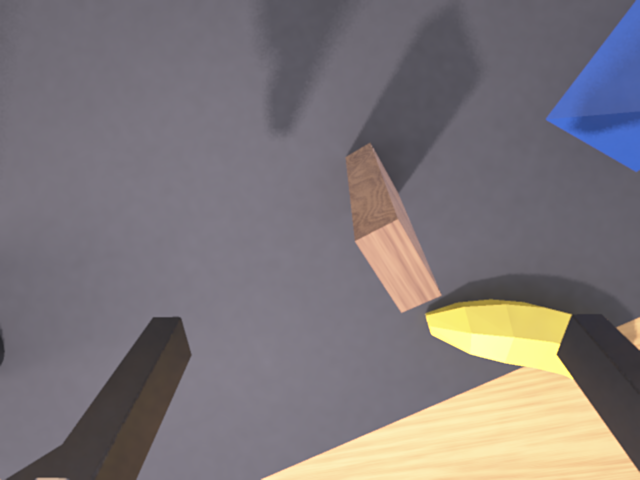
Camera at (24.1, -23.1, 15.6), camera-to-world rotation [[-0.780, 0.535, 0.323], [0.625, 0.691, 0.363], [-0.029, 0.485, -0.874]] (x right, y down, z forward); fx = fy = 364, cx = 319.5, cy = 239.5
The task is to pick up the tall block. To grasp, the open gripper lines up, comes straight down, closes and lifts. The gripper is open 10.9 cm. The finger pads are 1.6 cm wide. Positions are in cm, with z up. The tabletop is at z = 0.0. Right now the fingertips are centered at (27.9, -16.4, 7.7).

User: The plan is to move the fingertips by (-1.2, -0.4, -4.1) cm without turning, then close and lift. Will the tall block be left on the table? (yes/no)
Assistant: no

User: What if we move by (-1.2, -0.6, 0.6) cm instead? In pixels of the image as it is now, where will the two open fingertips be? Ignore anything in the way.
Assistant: (192, 317) and (614, 314)

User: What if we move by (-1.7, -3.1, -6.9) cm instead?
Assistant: (216, 156) and (481, 149)
